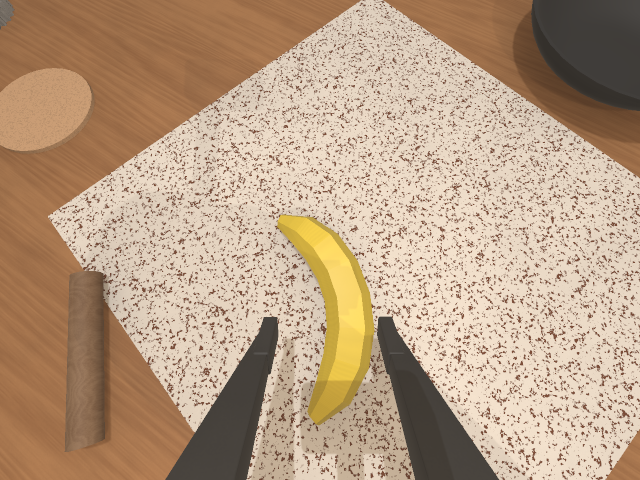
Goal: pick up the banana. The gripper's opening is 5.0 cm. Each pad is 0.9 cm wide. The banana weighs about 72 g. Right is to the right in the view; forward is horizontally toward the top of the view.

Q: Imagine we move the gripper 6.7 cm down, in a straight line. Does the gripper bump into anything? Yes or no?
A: Yes
